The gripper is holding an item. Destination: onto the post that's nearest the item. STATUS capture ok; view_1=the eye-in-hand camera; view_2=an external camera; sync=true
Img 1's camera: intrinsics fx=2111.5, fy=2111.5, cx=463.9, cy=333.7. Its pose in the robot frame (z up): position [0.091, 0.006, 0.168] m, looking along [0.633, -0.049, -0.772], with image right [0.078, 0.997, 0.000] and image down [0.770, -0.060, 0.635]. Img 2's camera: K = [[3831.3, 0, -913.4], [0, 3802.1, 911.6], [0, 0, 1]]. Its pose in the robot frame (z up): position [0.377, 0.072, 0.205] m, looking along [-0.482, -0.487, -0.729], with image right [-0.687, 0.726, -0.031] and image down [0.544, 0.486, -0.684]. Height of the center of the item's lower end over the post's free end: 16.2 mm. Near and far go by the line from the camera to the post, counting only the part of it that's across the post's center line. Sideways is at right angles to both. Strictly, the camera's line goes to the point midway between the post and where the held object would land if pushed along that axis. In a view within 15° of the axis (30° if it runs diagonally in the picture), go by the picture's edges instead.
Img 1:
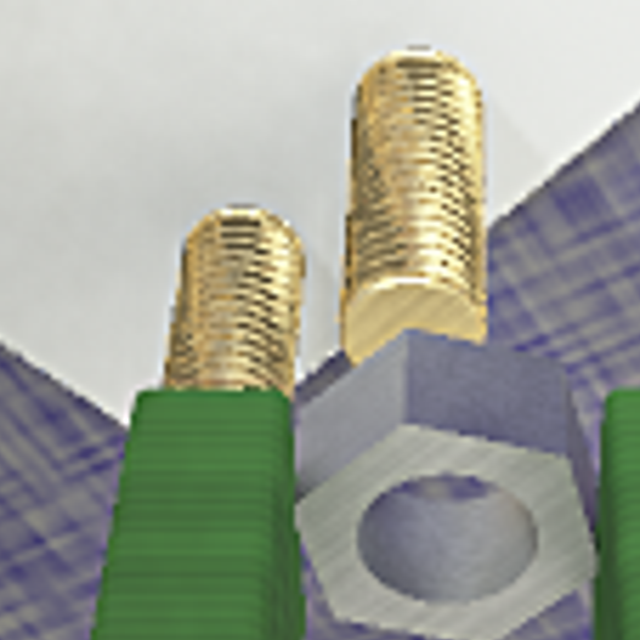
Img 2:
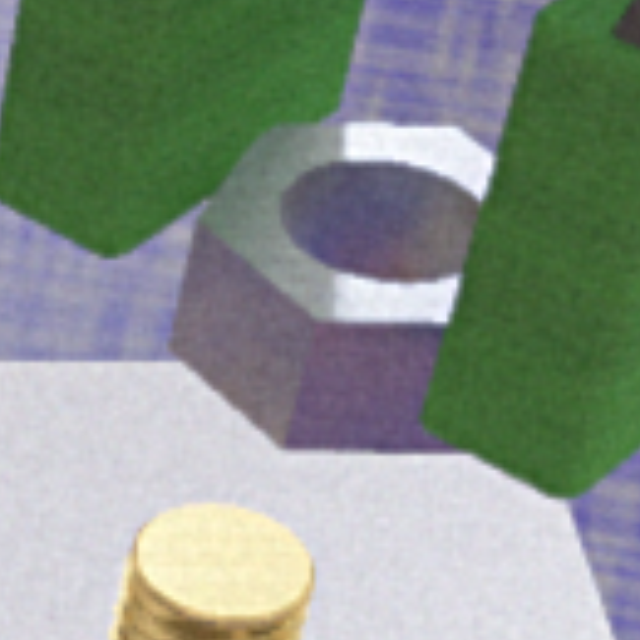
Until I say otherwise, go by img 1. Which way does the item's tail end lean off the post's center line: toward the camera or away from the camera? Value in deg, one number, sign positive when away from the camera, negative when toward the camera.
0

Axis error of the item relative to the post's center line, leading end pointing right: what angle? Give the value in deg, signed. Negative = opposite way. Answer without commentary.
0

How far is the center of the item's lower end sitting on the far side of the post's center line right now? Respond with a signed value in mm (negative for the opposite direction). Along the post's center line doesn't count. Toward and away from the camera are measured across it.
-3.9

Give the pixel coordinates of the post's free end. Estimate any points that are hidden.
(411, 337)

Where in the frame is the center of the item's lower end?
(448, 439)

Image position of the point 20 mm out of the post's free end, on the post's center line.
(406, 514)

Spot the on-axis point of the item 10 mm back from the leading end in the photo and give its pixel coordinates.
(447, 538)

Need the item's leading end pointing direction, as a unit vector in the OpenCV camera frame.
[0.00, -0.64, 0.77]

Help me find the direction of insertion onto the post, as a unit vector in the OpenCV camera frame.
[0.00, -0.64, 0.77]

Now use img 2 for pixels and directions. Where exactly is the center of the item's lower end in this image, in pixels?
(351, 355)

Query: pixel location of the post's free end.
(223, 559)

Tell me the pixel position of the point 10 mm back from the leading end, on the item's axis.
(386, 223)

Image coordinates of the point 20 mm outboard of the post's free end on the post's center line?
(284, 311)

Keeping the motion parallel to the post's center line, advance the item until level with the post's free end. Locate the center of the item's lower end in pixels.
(298, 554)

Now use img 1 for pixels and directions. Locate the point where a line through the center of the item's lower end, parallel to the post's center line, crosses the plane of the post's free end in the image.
(449, 299)
